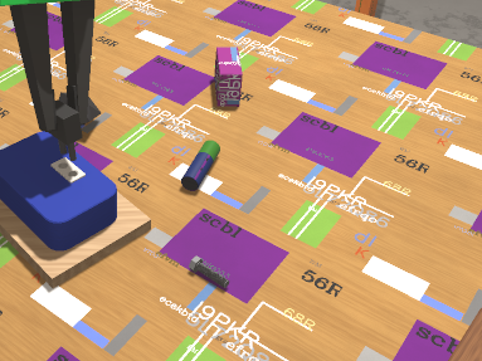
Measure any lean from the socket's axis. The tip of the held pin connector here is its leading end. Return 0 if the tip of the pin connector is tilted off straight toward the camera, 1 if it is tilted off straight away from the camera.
0
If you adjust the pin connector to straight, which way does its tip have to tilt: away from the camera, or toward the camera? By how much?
Away from the camera, 5 degrees
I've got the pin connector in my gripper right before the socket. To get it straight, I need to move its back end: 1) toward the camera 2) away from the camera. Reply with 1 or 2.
1
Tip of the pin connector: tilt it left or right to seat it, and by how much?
Left by 5°
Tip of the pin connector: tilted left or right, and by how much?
Right by 5°
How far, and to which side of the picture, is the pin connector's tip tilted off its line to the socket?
5° to the right
